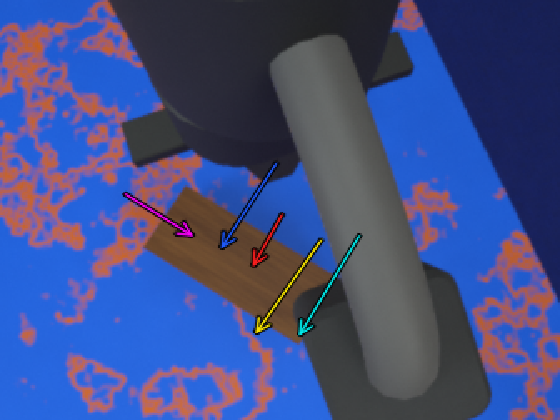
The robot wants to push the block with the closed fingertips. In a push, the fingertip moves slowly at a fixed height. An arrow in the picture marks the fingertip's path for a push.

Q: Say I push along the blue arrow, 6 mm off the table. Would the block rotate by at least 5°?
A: Yes
